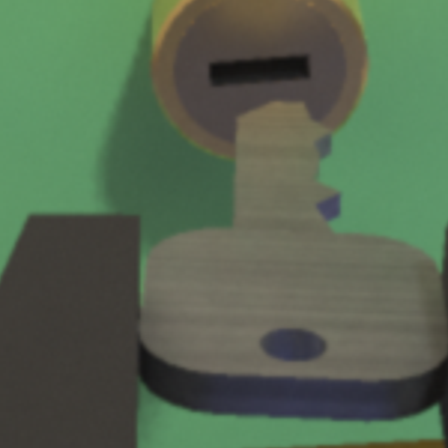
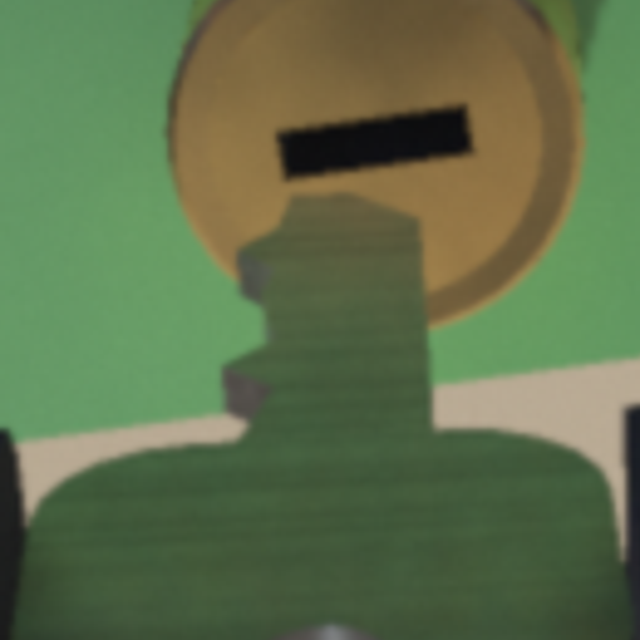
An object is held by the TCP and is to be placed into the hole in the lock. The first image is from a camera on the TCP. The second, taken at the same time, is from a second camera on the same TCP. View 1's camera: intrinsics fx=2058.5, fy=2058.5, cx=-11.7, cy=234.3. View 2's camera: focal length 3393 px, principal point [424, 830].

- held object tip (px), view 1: [287, 113]
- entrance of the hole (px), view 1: [259, 70]
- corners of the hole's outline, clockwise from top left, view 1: [208, 62], [309, 53], [310, 78], [210, 86]
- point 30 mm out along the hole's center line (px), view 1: [276, 265]
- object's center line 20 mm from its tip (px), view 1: [290, 234]
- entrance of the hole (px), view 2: [374, 142]
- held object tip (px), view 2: [321, 216]
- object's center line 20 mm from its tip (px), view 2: [323, 445]
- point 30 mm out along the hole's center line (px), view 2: [346, 436]
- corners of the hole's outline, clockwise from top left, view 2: [274, 130], [467, 103], [474, 154], [283, 181]
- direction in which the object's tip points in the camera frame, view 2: [-0.03, -0.54, 0.84]
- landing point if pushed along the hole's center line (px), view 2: [330, 149]
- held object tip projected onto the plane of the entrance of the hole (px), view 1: [282, 68]
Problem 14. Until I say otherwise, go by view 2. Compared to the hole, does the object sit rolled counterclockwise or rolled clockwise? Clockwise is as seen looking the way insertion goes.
clockwise
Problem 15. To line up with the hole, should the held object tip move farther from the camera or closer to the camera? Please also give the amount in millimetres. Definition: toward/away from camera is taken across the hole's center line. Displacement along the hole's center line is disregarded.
0.5 mm closer
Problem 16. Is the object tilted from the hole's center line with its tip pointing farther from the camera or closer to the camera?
closer
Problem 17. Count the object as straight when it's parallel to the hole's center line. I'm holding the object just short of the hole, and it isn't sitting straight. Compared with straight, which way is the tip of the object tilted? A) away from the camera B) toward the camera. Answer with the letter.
B
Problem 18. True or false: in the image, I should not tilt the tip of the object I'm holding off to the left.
True
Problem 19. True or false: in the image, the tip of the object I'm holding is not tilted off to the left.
False
